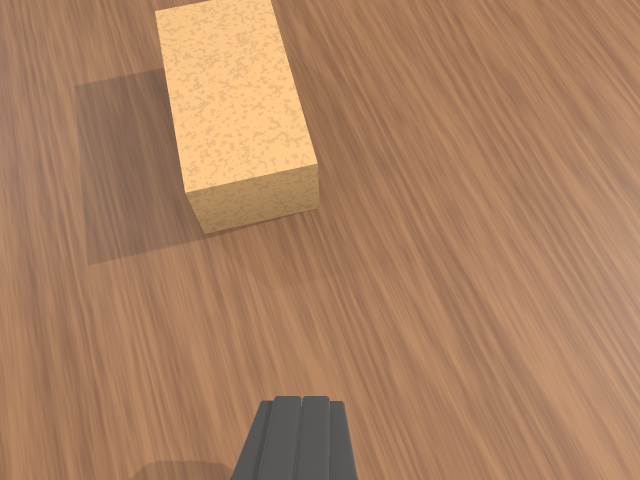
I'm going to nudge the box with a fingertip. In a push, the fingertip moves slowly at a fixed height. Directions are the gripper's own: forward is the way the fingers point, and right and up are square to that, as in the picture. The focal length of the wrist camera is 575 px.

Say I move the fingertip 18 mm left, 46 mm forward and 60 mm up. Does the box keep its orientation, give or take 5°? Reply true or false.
true

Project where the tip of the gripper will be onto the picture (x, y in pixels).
(248, 162)
